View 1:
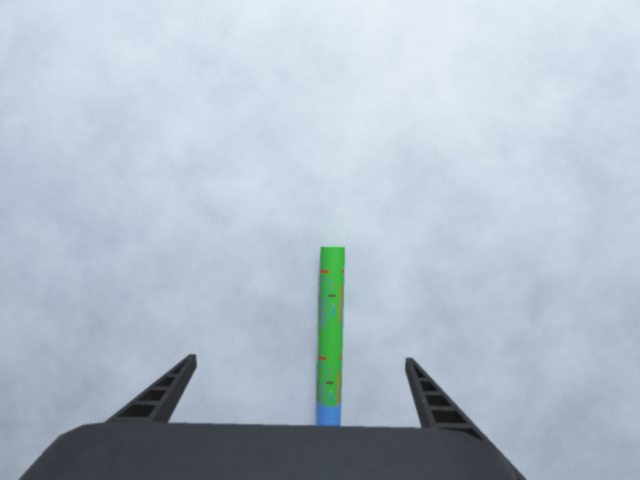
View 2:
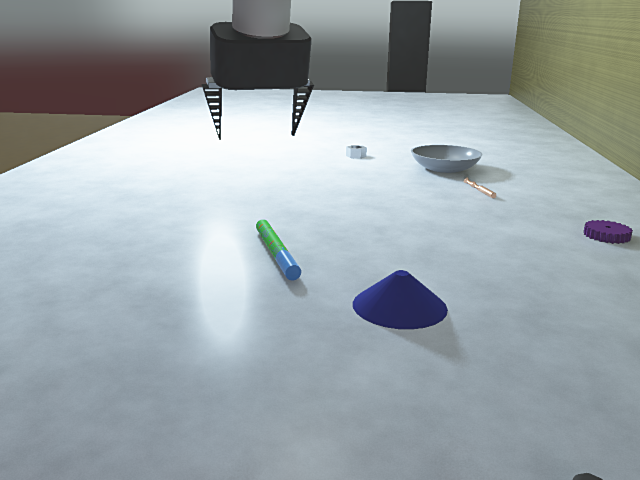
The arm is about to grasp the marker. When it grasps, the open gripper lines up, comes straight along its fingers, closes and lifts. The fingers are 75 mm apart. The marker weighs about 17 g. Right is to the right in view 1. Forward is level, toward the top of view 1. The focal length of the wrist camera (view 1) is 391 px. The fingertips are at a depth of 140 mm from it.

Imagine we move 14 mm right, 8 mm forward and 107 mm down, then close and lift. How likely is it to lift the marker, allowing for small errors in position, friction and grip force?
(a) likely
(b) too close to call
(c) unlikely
b
